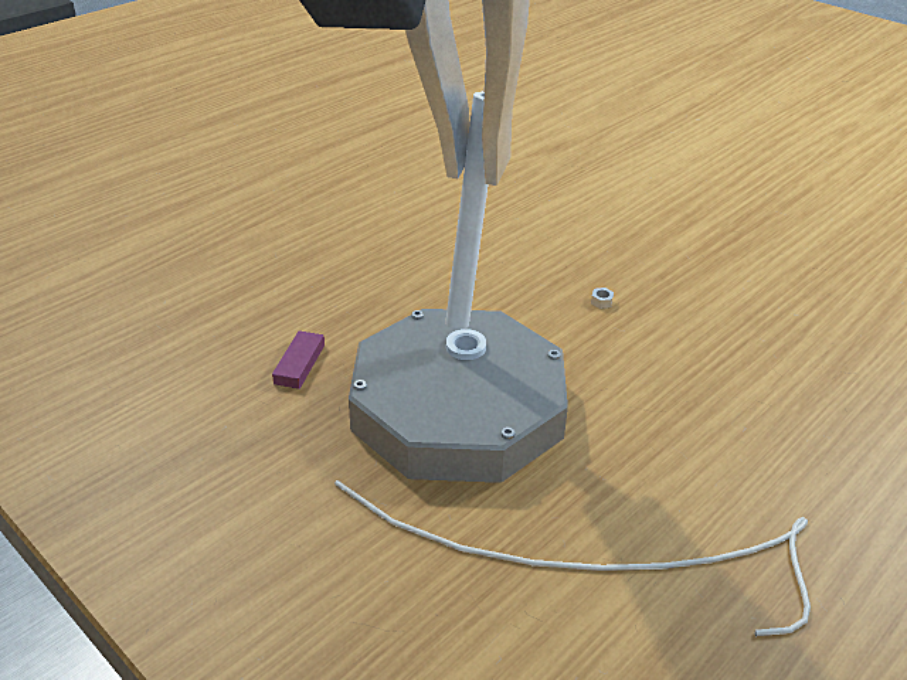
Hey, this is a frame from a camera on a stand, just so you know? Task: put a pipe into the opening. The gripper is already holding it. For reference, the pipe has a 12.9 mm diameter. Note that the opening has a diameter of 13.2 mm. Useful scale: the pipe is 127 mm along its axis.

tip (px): [457, 323]
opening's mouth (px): [466, 341]
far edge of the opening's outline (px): [466, 334]
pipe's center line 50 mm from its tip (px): [468, 240]
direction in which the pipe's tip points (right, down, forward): [-0.11, 0.86, 0.50]
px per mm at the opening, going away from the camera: 1.1
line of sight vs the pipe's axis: 60°
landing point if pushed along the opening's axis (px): [456, 340]
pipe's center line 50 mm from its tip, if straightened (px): [459, 246]
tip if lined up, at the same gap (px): [466, 324]
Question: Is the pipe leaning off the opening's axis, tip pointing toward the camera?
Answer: yes
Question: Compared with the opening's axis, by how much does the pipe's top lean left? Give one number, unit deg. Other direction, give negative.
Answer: -5
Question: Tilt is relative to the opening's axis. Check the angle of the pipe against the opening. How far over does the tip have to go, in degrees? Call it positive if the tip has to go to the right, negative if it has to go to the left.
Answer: +5°
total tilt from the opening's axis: 9°
